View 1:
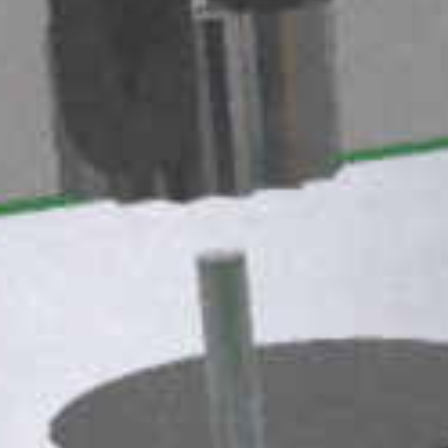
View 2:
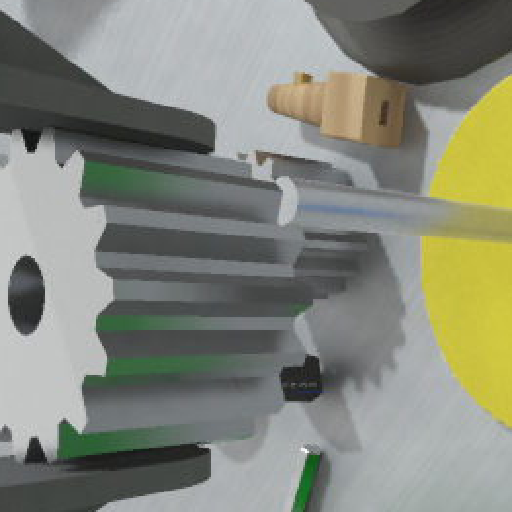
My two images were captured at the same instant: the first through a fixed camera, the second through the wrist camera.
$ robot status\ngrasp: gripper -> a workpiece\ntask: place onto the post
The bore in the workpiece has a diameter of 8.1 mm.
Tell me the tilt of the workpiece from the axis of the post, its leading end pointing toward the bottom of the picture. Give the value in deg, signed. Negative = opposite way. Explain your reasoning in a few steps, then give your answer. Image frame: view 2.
Leading end at (222, 300)
20 mm back along its center line: (30, 295)
If it were straight, that would be at (30, 301)
The difference has a component of 5.5 px toward the top of the picture
At about 9.85 px/mm, that's 5.5 / 9.85 = 0.6 mm
Its rear end leans asin(0.6 / 20) = 2° that way, so its leading end points toward the bottom of the picture
Answer: 2

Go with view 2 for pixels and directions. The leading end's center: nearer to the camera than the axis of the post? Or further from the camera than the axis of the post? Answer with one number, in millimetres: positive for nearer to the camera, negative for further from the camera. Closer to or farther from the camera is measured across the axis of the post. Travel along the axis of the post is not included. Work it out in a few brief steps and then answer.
View 2: leading end at (222, 300), post at (282, 200)
View 1: leading end at (202, 180), post at (220, 254)
Let g be the gap along the axis, d the offset away from view 2's camera, and s the offset downward in view 2
s ≈ 13.4 mm
In view 2 it looks 5.9 mm out along the axis: 0.83 g + 0.56 d - 0.04 s = 5.9
In view 1 it looks -1.3 mm across the axis (right is positive): -0.85 d - 0.52 s = -1.3
Solving: g = 12.3 mm, d = -6.7 mm
Answer: 6.7
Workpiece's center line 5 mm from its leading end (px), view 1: (198, 139)
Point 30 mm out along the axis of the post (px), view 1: (197, 21)
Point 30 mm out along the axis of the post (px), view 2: (26, 171)
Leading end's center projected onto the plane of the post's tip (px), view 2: (311, 300)
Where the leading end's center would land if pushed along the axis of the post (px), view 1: (212, 279)

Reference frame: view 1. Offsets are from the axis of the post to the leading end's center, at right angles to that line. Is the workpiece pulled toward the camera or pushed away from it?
pulled
